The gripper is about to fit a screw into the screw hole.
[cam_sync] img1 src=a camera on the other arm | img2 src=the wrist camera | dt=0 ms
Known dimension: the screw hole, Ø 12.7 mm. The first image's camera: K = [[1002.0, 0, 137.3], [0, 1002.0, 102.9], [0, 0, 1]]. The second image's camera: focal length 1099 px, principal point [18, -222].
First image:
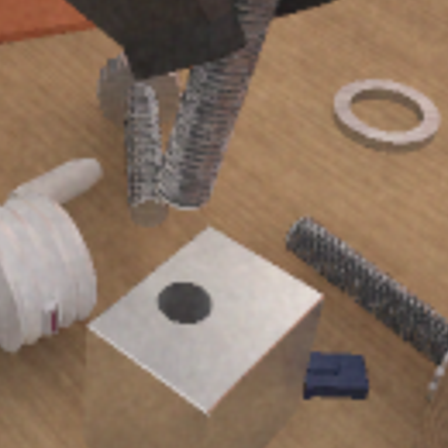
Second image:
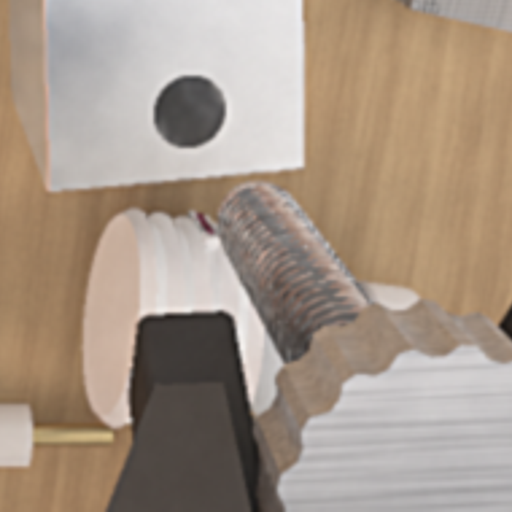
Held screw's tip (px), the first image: [181, 193]
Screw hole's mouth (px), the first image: [184, 302]
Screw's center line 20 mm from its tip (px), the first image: [206, 118]
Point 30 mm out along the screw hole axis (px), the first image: [196, 204]
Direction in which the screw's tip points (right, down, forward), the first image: [-0.22, 0.79, 0.57]
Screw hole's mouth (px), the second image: [190, 111]
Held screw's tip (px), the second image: [257, 222]
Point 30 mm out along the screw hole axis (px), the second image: [254, 193]
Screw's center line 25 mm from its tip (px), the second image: [308, 302]
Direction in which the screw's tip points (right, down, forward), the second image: [-0.02, 0.03, 1.00]
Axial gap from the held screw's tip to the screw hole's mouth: 30.8 mm
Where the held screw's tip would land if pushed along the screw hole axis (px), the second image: [191, 134]
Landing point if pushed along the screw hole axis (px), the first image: [171, 294]

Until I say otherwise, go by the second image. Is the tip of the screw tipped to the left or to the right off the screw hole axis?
Right

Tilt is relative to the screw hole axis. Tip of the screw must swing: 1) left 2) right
1

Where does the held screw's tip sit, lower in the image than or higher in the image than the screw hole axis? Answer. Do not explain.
Lower

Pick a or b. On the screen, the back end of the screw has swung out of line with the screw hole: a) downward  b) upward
b

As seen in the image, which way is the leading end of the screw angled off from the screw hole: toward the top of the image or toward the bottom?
bottom

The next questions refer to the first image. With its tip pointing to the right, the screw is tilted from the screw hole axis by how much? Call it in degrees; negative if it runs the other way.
-9

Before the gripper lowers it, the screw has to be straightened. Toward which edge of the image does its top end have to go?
Left

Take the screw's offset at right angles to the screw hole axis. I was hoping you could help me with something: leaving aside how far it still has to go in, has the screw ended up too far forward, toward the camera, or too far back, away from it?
back

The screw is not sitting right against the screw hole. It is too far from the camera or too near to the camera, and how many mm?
Too far from the camera, by 2.0 mm.

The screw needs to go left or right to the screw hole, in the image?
Right

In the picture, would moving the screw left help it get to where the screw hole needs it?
No
